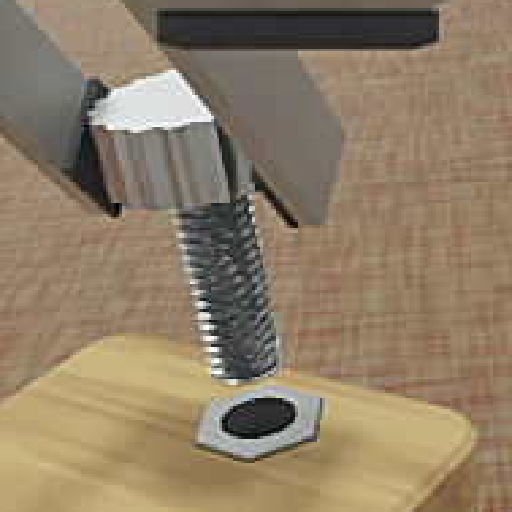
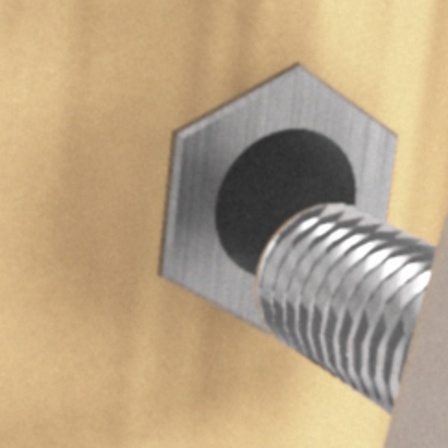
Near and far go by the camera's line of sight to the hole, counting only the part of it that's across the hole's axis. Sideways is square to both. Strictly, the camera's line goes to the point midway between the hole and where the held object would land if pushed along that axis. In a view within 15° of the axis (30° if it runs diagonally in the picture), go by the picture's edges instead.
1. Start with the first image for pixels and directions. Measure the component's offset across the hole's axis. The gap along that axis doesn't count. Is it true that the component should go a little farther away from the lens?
Yes
